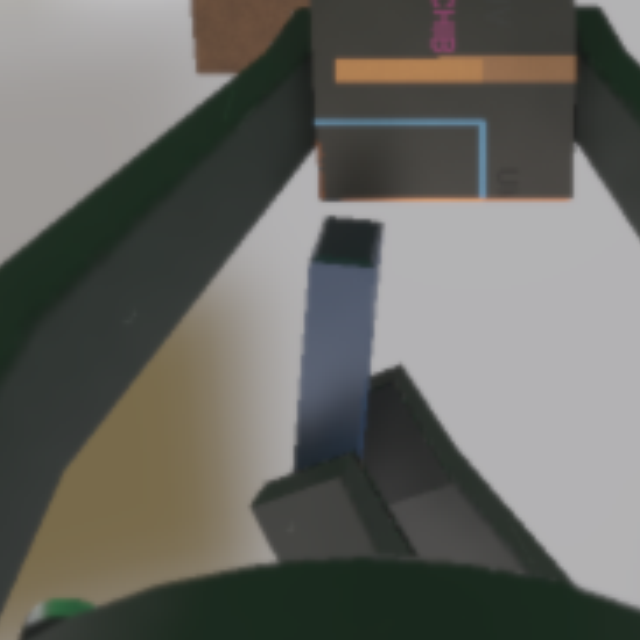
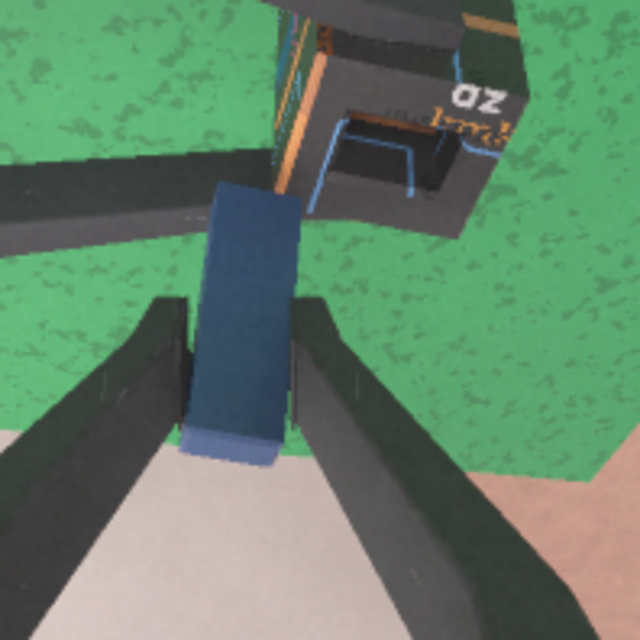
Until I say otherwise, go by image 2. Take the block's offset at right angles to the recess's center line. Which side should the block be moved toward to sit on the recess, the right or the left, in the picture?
right
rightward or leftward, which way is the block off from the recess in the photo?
leftward
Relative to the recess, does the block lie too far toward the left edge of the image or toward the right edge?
It lies too far toward the left edge.
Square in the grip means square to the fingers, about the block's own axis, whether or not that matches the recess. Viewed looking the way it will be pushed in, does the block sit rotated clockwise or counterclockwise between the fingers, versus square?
clockwise
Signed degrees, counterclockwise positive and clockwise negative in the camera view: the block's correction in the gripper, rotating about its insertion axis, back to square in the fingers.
13°
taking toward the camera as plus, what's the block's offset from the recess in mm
-7.0 mm
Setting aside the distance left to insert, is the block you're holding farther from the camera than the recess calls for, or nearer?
Farther
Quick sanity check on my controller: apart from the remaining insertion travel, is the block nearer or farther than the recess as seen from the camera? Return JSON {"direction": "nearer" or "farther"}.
{"direction": "farther"}
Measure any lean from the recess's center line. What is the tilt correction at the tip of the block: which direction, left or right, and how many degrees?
Left, 3°
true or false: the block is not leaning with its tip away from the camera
true
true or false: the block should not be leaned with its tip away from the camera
false
